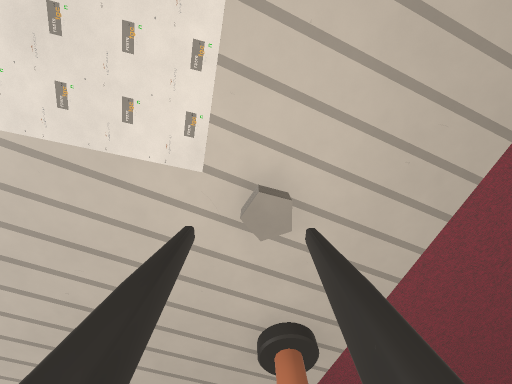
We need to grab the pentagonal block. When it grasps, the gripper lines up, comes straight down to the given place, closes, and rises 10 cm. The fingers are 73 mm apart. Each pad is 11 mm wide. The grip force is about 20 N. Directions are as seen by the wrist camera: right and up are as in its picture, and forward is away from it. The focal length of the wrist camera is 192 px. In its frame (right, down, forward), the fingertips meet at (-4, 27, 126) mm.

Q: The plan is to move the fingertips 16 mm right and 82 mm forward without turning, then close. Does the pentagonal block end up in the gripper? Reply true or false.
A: true
